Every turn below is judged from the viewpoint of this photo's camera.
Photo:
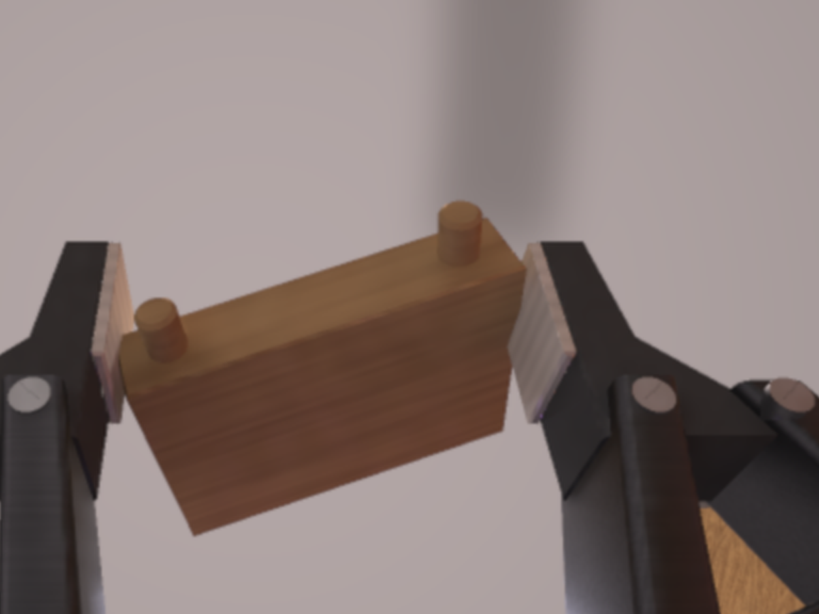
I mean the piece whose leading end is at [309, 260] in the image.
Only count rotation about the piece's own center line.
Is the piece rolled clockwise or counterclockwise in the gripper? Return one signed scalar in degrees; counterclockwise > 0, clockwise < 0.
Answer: 16
